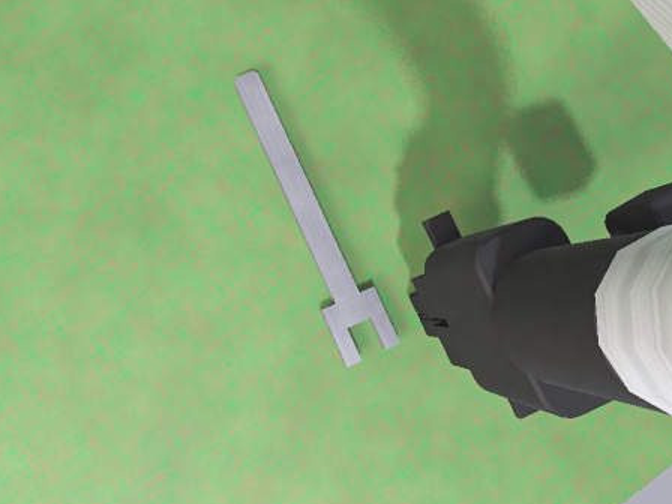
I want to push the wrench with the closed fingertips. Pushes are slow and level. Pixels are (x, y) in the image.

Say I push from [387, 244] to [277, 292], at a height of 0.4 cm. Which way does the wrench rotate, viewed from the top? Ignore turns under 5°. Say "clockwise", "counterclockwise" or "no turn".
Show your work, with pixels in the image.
In the image, it goes mostly left.
The center of mass is at [312, 223].
The push's line passes below the center of mass.
Pushing left, below the center of mass, turns it clockwise.
Answer: clockwise
